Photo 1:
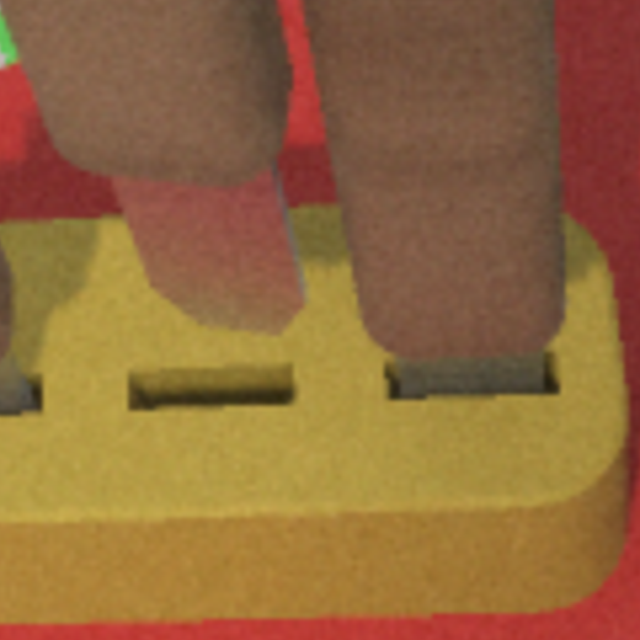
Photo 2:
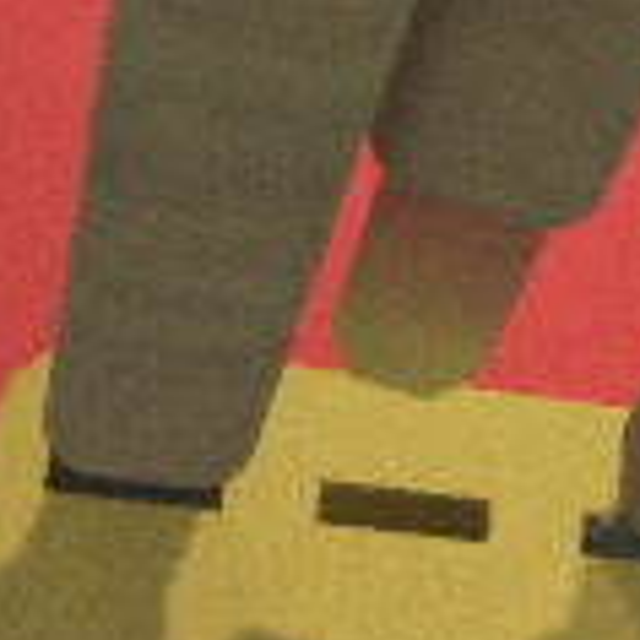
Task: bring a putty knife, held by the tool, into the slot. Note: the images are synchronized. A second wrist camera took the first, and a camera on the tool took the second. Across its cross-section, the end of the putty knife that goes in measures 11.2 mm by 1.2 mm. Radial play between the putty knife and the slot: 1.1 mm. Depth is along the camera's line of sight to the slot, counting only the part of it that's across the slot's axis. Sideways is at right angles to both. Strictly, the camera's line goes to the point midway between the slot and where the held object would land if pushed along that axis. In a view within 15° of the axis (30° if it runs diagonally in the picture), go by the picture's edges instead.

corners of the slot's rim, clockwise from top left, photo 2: [320, 479], [492, 499], [488, 543], [315, 523]
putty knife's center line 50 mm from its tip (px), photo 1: [149, 31]
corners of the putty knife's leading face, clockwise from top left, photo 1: [201, 317], [280, 327], [279, 335], [199, 325]
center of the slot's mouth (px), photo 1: [211, 387]
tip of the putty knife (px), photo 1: [240, 326]
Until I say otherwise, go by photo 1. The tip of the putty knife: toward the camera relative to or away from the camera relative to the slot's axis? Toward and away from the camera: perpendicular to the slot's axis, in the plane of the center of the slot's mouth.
toward
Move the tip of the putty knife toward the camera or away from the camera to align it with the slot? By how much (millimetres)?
away, 3.8 mm
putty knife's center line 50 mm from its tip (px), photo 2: [525, 54]
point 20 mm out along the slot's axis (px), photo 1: [179, 285]
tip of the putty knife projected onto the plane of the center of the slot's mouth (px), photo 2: [353, 466]
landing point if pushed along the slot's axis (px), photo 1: [265, 420]
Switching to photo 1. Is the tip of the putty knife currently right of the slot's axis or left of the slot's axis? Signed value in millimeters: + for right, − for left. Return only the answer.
3.4
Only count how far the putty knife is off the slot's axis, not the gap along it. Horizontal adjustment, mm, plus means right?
-3.4 mm
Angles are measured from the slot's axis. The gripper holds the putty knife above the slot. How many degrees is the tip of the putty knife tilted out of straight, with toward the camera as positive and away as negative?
-3°
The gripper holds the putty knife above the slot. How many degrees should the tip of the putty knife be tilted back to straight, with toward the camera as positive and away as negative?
+3°
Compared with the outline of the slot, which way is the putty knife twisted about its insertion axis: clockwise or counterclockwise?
It's twisted clockwise.
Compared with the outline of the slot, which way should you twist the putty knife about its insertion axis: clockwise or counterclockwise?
Twist it counterclockwise.
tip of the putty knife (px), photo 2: [390, 385]
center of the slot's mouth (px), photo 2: [404, 511]
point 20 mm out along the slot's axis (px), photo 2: [448, 427]
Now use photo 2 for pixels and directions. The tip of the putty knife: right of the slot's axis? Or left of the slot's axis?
left
